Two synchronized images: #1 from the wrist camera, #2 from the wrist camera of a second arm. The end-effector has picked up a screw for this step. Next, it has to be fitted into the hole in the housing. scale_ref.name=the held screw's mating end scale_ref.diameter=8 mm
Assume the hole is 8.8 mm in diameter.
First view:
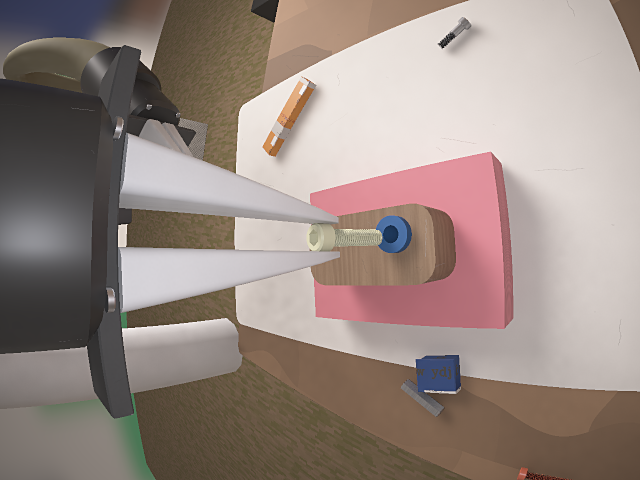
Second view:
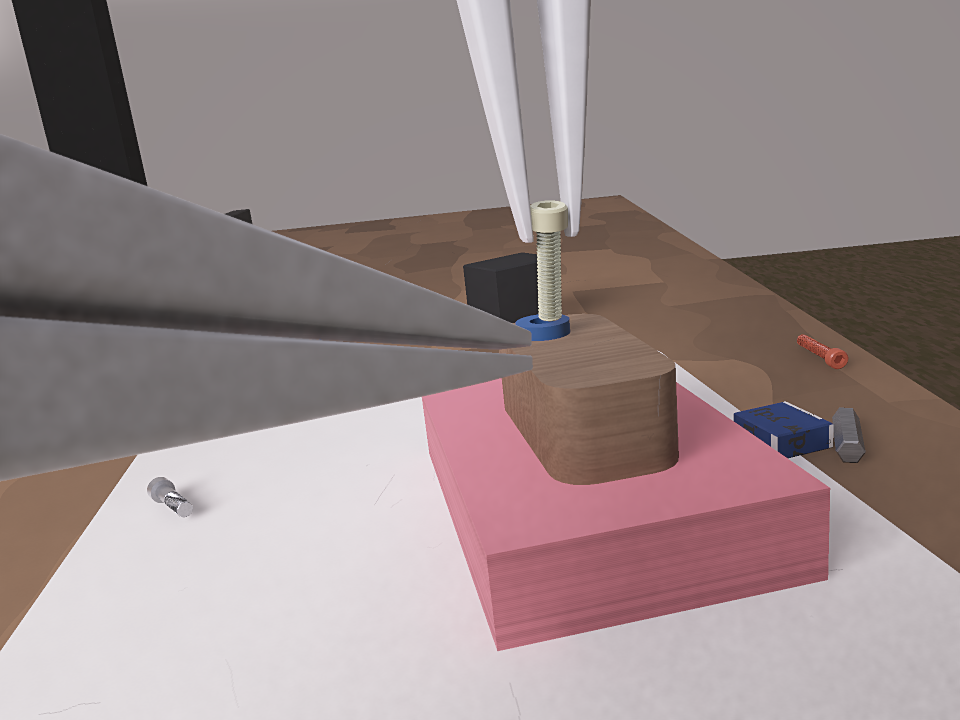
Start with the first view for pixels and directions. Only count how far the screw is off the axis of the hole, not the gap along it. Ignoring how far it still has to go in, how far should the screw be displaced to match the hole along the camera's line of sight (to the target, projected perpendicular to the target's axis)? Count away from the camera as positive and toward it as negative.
-6.2 mm
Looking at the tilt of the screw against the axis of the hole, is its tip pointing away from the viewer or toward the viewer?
toward
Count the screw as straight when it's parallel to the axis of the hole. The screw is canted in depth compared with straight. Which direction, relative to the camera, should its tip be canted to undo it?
Away from the camera
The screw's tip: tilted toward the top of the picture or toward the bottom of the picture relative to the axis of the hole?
up
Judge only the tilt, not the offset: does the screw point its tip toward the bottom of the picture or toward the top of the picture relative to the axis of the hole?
up
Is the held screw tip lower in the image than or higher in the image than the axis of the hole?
lower
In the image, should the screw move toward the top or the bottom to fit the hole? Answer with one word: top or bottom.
top
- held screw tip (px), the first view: (377, 237)
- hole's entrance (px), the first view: (390, 234)
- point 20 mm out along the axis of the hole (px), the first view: (367, 232)
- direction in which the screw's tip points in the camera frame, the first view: [0.81, -0.01, 0.59]
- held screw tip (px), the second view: (550, 316)
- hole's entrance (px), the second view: (542, 320)
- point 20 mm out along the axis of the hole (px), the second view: (537, 262)
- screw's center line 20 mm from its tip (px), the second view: (548, 260)
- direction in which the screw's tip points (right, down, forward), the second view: [0.05, 0.89, 0.45]
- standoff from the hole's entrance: 2.5 mm
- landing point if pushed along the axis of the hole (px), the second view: (550, 324)
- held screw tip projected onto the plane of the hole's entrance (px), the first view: (379, 237)
